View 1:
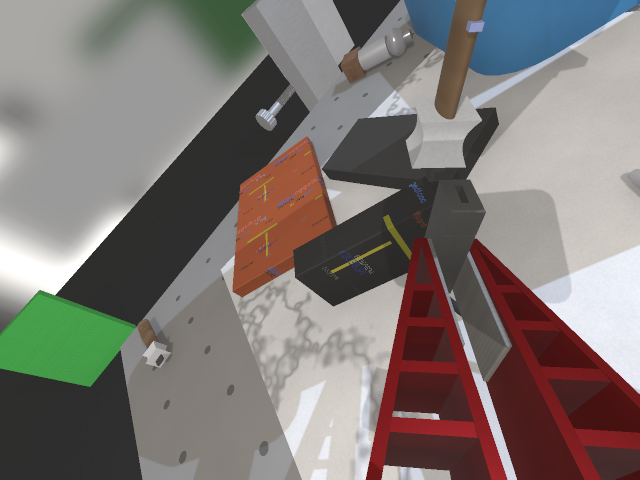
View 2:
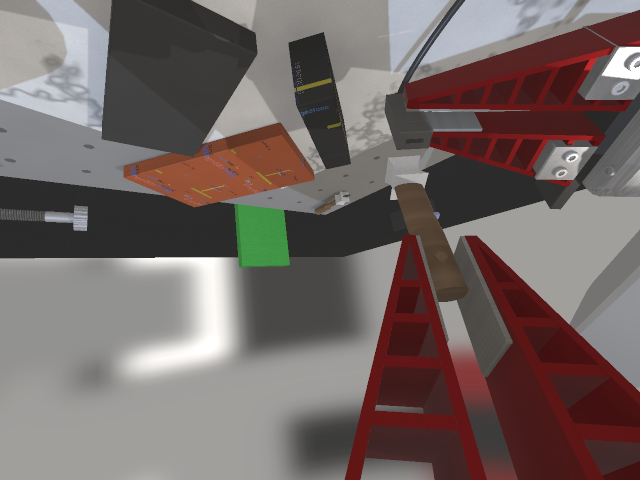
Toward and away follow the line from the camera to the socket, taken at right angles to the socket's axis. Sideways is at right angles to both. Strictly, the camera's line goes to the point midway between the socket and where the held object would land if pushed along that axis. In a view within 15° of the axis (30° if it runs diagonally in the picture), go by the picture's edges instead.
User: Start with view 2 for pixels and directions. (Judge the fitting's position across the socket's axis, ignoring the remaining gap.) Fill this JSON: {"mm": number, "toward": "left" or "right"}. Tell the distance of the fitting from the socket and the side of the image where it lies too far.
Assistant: {"mm": 8.1, "toward": "left"}
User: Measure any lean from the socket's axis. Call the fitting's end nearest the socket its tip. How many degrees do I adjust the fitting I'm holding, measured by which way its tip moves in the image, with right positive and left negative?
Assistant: 1.9°
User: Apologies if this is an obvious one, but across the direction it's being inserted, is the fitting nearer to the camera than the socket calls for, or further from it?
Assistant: further
